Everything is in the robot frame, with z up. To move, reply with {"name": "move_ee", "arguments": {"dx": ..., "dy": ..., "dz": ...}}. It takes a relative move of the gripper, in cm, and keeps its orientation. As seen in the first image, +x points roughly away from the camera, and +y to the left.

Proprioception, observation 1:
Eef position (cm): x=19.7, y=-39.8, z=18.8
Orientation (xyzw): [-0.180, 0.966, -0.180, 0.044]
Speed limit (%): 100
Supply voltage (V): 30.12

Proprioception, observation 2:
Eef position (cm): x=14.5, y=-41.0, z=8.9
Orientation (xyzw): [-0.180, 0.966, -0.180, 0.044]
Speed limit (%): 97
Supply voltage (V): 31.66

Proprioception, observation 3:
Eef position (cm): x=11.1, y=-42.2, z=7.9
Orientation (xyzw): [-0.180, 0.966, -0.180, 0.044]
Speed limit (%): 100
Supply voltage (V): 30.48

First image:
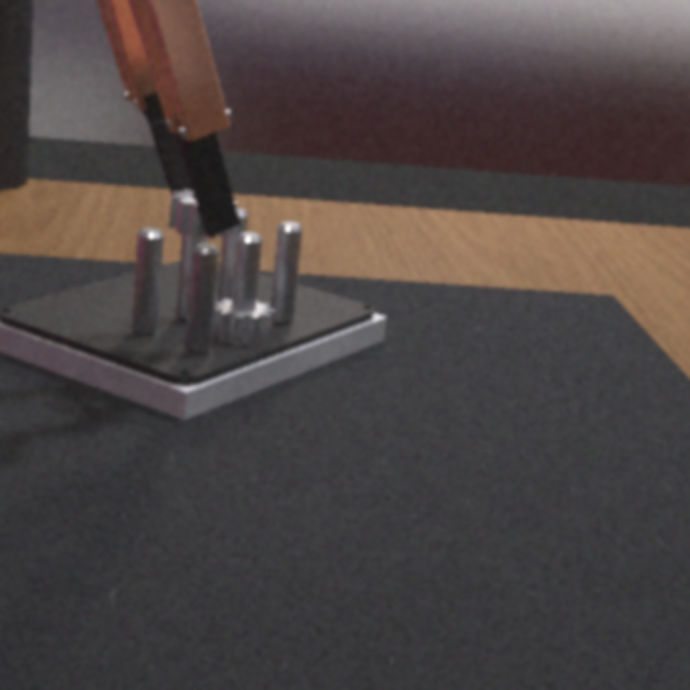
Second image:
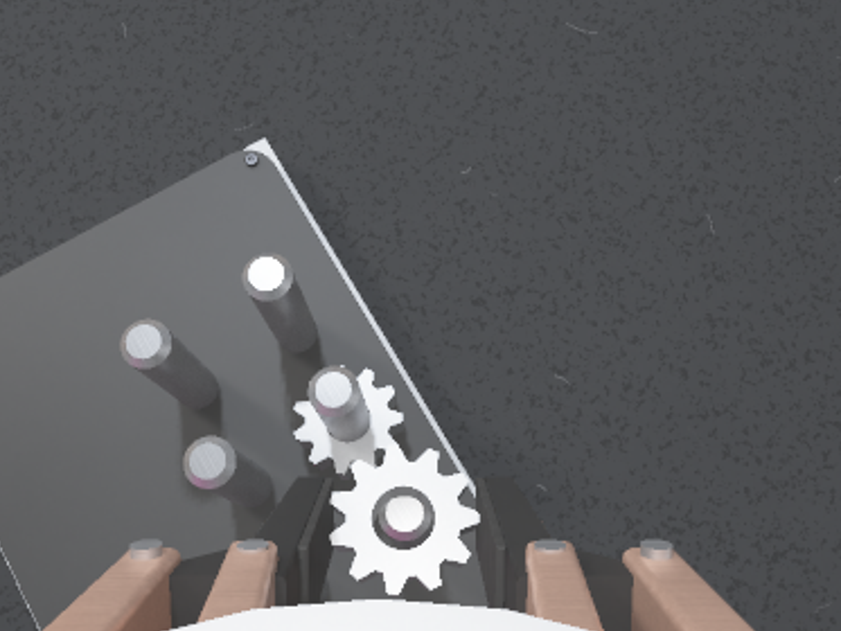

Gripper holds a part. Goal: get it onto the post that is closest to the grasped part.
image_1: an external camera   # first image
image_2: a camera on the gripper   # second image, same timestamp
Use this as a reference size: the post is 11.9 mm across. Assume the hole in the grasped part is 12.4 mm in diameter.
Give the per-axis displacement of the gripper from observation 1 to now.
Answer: x=-8.6, y=-2.4, z=-10.9

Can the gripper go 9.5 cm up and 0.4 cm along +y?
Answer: {"name": "move_ee", "arguments": {"dx": 0.0, "dy": 0.4, "dz": 9.5}}
